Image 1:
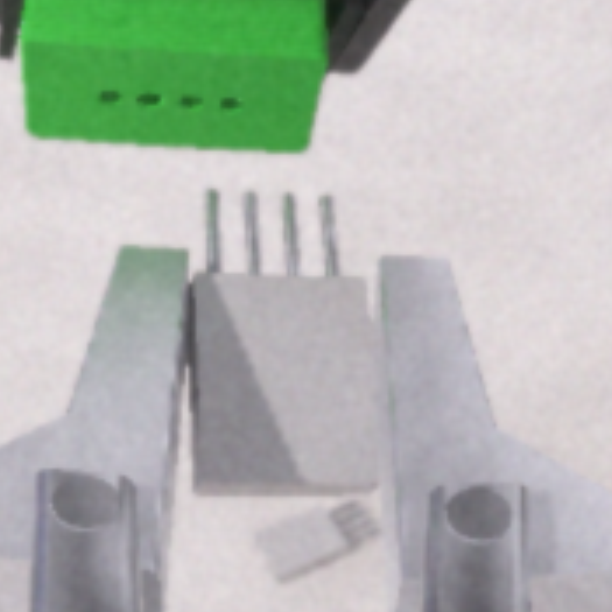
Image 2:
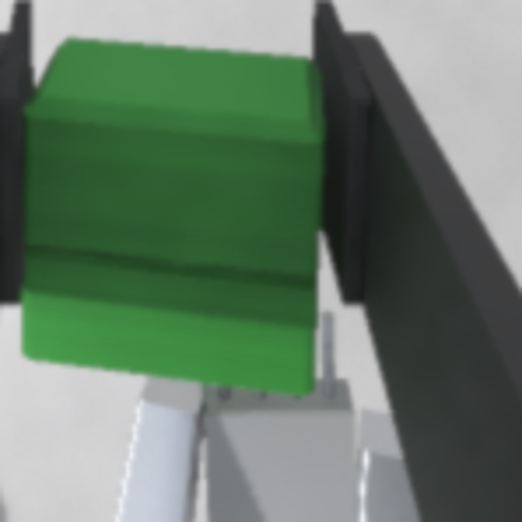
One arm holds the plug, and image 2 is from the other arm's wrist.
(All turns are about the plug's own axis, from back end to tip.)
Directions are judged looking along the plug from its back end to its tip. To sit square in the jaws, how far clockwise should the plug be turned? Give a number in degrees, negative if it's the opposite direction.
-11
